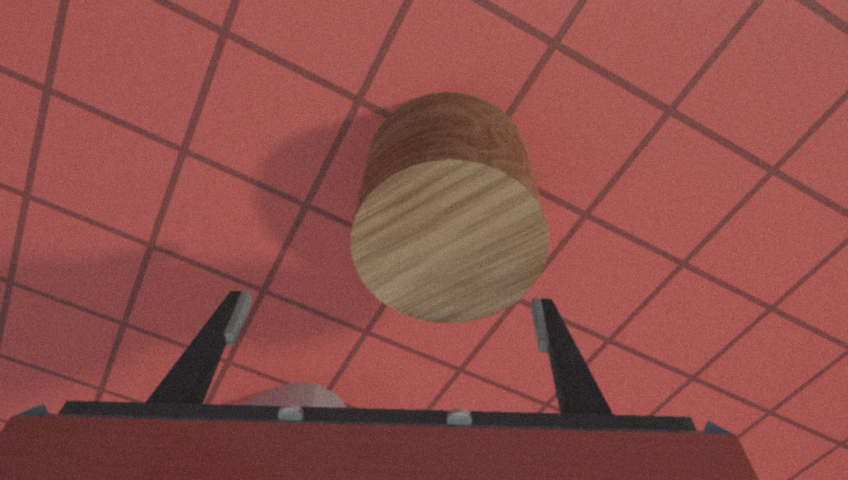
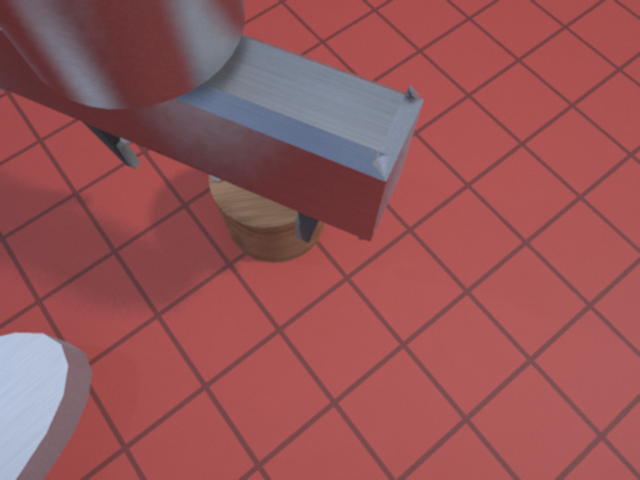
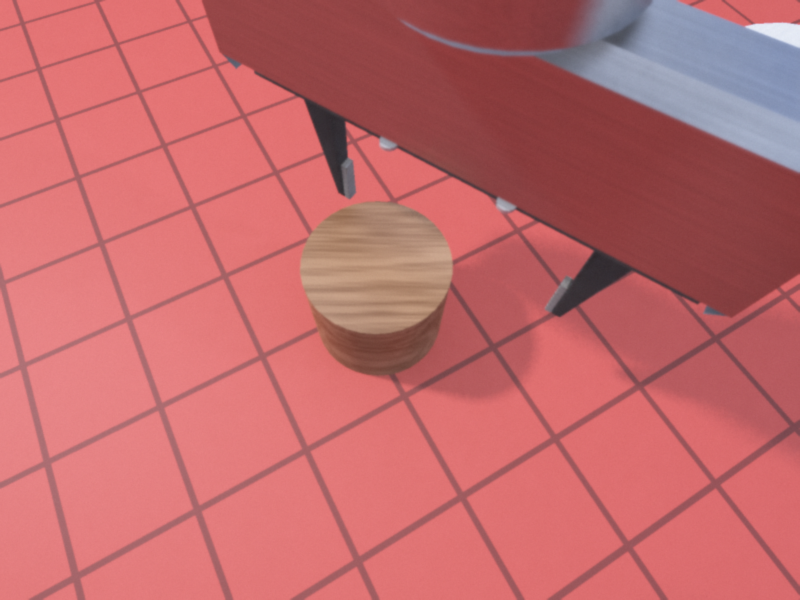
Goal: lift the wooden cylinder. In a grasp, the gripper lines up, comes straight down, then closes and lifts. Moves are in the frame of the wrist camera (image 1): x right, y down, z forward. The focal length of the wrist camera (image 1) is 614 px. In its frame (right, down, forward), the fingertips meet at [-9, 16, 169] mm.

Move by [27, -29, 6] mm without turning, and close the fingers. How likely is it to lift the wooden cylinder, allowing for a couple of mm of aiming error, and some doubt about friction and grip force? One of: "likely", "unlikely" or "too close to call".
likely

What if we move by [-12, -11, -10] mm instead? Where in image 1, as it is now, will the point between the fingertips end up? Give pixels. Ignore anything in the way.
[343, 261]

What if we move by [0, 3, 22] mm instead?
[393, 303]

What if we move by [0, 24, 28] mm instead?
[395, 365]
